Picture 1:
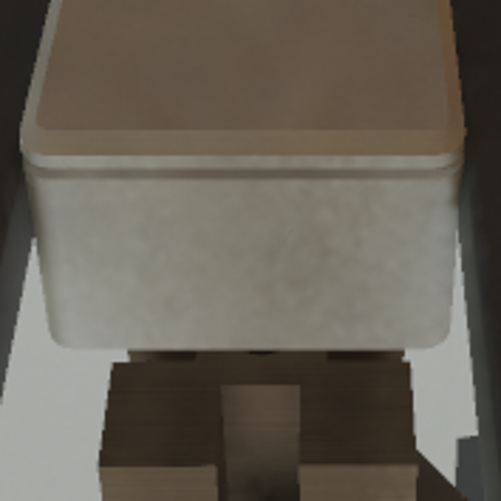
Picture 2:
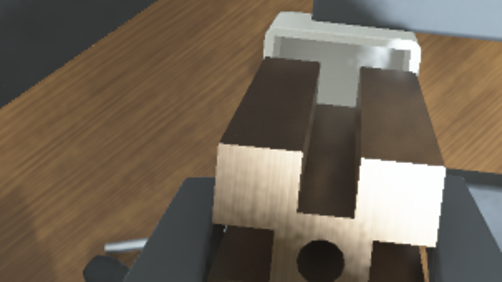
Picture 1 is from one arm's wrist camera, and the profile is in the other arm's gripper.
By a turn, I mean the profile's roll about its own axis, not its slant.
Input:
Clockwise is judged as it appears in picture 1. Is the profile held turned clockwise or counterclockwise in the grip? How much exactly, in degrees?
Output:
7 degrees counterclockwise
